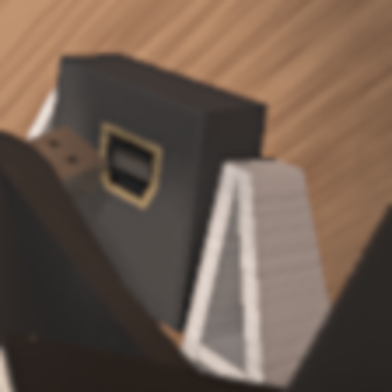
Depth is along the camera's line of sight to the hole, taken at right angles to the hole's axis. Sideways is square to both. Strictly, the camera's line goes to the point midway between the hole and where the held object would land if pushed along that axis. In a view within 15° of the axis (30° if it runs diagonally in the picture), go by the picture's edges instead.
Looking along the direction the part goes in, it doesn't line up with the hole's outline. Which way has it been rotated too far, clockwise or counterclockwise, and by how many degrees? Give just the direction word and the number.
clockwise 17
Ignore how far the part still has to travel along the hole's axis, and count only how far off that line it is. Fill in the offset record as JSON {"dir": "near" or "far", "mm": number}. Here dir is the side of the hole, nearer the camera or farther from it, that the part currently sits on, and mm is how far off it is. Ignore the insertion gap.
{"dir": "far", "mm": 3.7}
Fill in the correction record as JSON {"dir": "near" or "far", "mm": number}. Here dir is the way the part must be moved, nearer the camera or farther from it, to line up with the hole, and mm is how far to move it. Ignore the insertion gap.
{"dir": "near", "mm": 3.7}
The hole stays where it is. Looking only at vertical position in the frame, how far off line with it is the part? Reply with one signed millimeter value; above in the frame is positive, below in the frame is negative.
+1.6 mm
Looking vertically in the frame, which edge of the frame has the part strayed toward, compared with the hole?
The top edge
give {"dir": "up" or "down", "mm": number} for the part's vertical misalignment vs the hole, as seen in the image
{"dir": "up", "mm": 1.6}
